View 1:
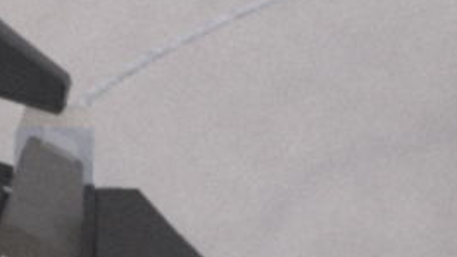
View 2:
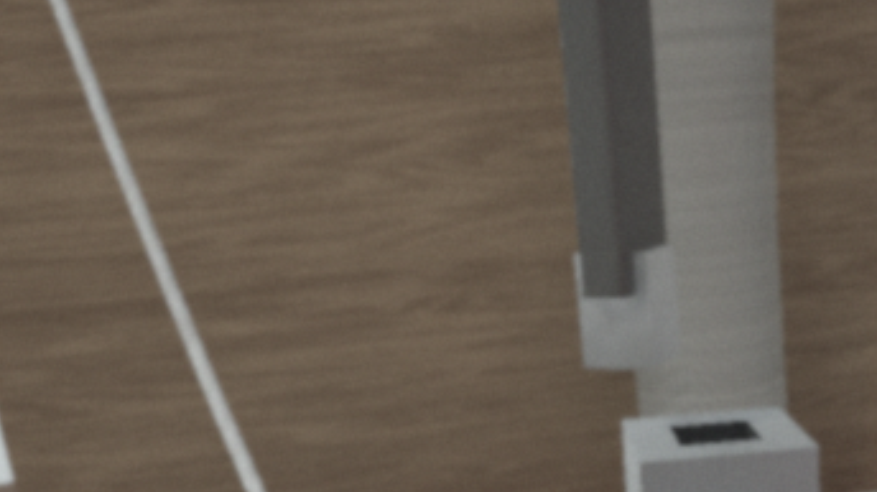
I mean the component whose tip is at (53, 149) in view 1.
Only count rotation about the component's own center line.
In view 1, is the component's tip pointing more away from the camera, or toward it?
Away
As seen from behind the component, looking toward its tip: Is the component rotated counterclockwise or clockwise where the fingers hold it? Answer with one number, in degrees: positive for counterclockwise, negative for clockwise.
-28
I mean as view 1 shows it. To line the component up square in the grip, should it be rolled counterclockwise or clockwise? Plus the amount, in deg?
Counterclockwise, 28°
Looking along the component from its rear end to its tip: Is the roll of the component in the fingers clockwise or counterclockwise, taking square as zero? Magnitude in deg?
Clockwise, 28°
